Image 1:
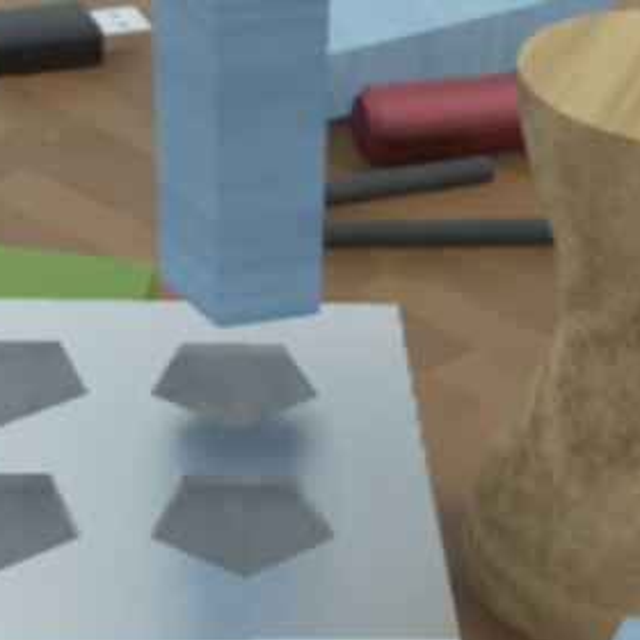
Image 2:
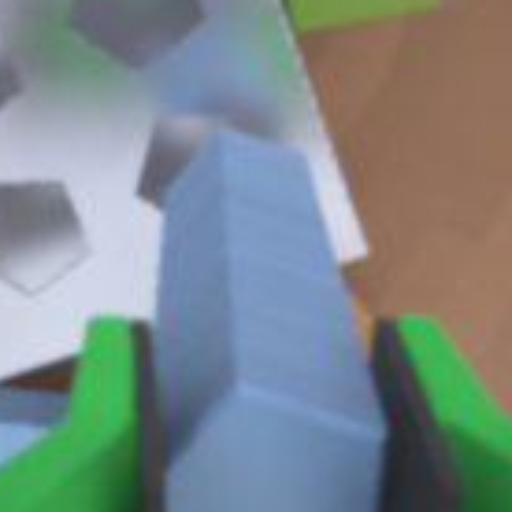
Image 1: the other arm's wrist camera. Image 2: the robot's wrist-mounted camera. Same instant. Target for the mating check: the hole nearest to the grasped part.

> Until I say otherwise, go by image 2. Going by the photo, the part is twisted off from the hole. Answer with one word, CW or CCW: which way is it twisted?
CW

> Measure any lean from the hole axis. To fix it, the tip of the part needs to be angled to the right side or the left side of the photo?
It needs to be angled to the left side.

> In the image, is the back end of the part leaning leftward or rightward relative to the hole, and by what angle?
Leftward, 2.3°

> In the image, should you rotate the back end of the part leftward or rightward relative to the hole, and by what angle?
Rightward, 2.3°

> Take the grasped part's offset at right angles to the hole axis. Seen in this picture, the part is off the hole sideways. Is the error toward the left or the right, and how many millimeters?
Toward the right, 5.8 mm

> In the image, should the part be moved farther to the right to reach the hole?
No
